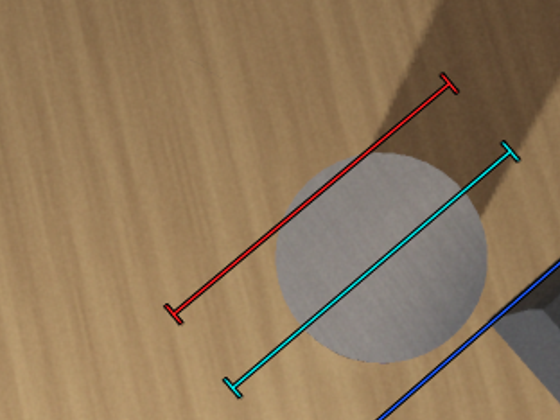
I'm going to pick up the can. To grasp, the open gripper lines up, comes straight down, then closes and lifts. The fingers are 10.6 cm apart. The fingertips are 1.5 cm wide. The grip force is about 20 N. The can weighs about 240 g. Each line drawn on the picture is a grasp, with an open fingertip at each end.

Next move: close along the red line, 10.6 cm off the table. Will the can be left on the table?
Yes.
